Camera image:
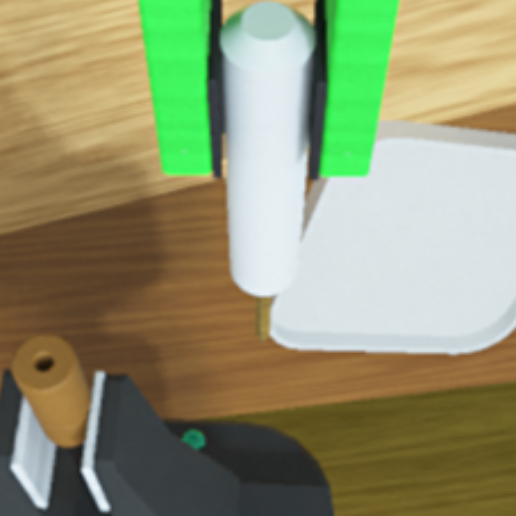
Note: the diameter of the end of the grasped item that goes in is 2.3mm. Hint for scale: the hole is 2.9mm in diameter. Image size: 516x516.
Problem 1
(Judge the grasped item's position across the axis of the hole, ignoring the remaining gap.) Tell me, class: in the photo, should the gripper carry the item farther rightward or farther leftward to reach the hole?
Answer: It should carry it farther leftward.
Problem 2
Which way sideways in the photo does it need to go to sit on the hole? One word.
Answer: left
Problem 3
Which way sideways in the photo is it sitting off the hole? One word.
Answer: right
